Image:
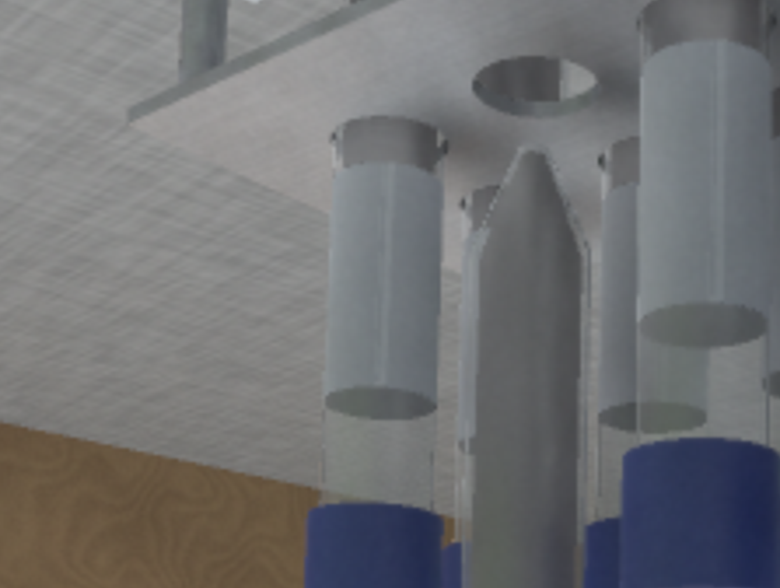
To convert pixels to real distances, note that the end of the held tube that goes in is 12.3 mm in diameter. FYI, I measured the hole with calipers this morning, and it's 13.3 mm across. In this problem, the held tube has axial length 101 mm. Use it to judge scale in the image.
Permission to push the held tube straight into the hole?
Yes. It's lined up and straight, so push it straight in.

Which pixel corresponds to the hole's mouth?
(535, 88)

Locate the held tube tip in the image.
(533, 149)

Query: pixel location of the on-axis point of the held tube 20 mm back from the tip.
(529, 335)

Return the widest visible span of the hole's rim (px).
127

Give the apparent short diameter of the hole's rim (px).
62

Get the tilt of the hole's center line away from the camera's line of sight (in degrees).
63

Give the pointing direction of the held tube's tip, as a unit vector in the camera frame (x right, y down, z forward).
[0.02, -0.99, 0.14]

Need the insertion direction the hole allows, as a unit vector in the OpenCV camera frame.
[0.02, -0.99, 0.14]

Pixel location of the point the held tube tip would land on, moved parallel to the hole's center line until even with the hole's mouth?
(535, 88)
